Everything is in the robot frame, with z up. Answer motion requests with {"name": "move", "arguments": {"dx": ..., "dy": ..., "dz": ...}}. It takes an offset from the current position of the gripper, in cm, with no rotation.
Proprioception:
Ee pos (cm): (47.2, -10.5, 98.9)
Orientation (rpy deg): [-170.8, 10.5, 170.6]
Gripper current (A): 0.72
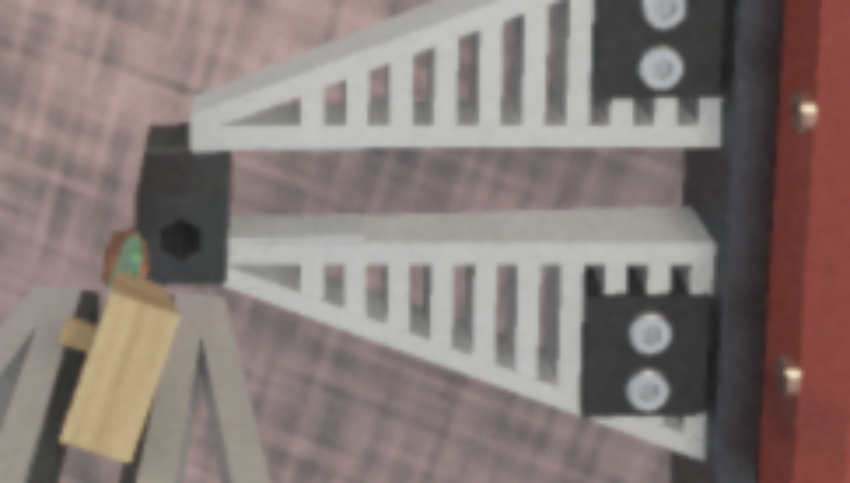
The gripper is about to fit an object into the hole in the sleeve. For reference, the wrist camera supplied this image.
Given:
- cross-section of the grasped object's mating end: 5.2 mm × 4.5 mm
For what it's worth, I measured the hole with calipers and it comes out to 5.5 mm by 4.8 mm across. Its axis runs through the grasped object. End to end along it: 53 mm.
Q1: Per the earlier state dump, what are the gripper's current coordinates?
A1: (47.2, -10.5, 98.9)
